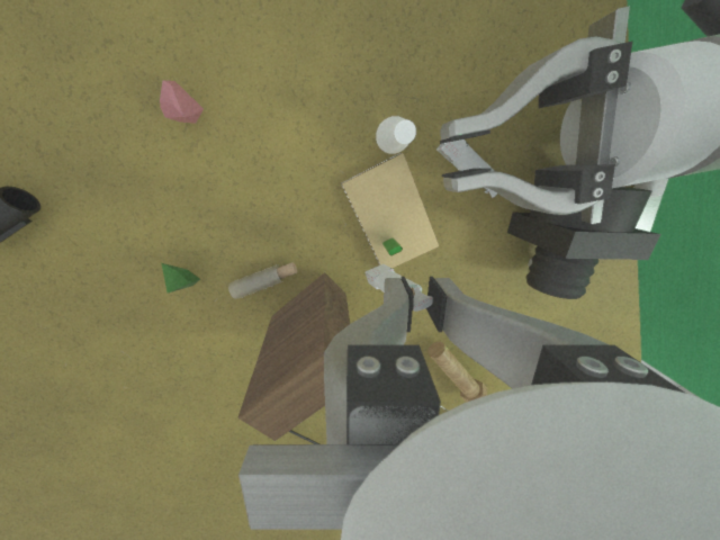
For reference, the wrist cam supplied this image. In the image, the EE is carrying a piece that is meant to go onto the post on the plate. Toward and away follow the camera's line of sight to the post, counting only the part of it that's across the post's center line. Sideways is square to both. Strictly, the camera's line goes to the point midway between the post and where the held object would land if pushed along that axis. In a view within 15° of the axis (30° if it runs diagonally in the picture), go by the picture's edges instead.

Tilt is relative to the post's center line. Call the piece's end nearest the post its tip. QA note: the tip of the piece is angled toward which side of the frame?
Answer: Left
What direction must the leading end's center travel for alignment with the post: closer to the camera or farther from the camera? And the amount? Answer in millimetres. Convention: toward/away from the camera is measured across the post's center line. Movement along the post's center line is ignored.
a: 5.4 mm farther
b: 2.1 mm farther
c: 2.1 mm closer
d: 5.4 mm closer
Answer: d
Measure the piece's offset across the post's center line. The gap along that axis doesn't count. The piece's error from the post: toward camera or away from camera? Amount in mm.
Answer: Away from camera, 5.4 mm.
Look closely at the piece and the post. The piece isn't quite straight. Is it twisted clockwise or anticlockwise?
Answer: clockwise
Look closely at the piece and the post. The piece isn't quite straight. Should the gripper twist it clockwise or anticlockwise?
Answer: anticlockwise
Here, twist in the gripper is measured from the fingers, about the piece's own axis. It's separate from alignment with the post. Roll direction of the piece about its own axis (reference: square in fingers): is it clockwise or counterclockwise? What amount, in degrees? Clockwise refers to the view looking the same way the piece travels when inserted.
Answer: Counterclockwise, 19°
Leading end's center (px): (376, 273)
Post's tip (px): (395, 251)
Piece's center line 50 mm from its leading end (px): (418, 300)
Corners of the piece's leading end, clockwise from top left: (364, 271), (383, 263), (387, 275), (368, 283)
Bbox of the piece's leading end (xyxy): [364, 263, 387, 283]
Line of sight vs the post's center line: 21°
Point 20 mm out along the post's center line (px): (403, 261)
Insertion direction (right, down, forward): [-0.06, -0.31, 0.95]
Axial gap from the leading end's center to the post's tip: 3.0 mm
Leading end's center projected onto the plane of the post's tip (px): (375, 271)
